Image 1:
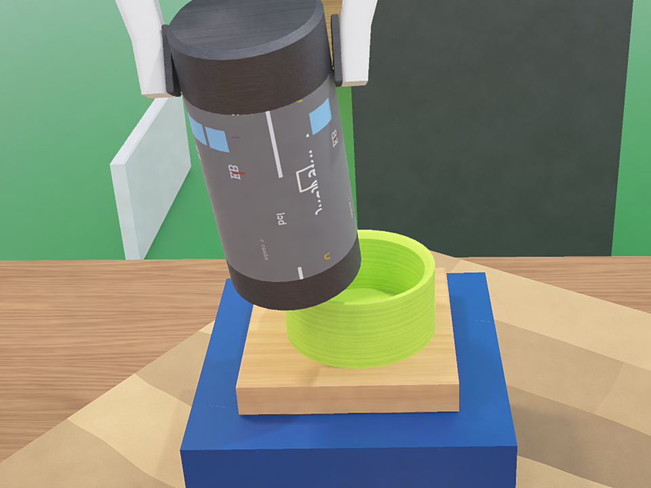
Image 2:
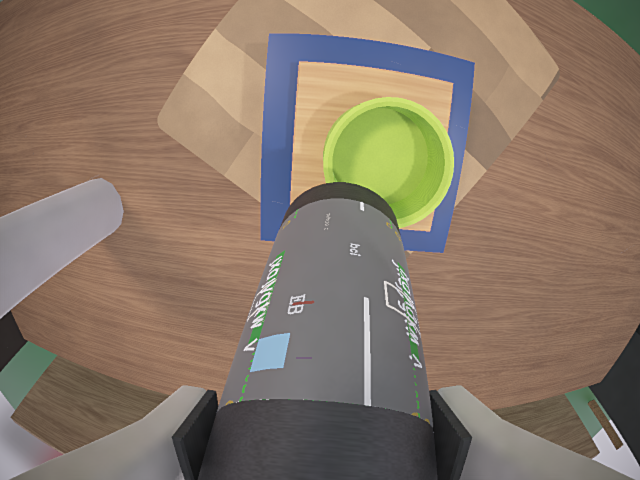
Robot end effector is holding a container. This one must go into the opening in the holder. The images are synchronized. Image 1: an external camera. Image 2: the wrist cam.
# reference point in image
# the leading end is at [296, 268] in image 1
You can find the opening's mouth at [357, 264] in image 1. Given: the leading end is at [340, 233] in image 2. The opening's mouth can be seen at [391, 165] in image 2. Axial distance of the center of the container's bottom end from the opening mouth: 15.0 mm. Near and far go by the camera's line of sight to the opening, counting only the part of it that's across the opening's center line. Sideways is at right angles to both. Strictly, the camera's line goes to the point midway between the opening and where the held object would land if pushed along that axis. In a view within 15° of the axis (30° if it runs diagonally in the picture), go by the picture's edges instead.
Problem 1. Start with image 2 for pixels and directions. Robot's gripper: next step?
Tilt the container's rear end 10° right and 8° closer to the camera, pivoting on its leading end. Shift the container 34.3 mm right and 11.3 mm closer to the camera. Then guide it straight in.
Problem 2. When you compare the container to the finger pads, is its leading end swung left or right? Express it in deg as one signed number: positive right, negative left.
5
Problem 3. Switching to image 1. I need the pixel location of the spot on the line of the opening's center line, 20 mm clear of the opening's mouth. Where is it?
[355, 220]
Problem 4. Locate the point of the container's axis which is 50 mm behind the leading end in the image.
[274, 159]
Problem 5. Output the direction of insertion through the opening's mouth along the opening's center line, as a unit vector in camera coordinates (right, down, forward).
[0.06, 0.88, 0.46]
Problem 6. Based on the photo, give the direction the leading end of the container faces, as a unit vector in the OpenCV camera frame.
[0.14, 0.76, 0.63]
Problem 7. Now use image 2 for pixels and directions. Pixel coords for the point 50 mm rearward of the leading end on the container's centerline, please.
[333, 328]
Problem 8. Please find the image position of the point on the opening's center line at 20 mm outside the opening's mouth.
[403, 173]
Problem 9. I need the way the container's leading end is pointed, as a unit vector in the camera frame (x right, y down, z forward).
[0.09, -0.57, 0.81]
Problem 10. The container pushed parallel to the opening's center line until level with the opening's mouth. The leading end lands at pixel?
[338, 221]
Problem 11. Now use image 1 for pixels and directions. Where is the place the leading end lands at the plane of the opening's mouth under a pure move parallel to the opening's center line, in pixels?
[299, 303]
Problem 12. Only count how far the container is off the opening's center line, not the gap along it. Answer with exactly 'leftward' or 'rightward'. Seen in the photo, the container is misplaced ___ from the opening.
leftward
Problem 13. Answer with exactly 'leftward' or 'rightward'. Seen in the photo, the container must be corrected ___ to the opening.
rightward
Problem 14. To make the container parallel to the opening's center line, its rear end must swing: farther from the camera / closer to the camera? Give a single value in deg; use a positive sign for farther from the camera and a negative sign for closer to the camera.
12
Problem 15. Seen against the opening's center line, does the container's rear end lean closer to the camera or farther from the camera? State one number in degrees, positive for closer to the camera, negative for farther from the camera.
12
